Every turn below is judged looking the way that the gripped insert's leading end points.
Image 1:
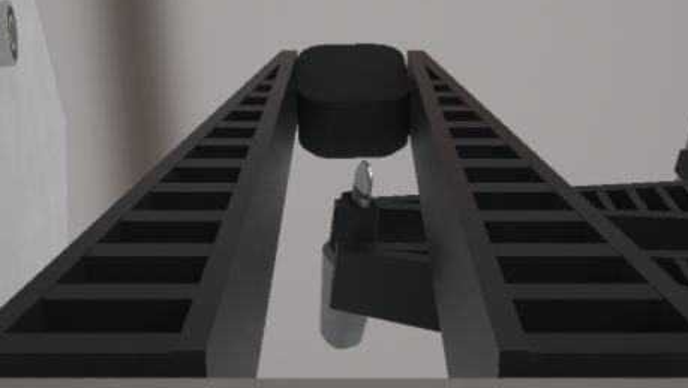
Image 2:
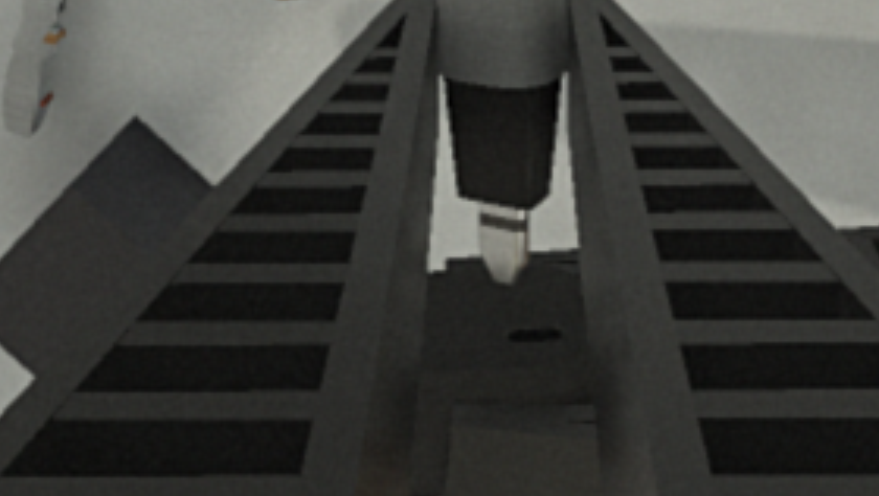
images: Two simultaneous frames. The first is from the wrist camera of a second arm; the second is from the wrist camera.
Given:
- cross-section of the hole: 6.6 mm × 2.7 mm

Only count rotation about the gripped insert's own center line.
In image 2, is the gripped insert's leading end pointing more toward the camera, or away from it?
away
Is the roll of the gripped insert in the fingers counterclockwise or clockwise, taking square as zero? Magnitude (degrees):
clockwise, 27°
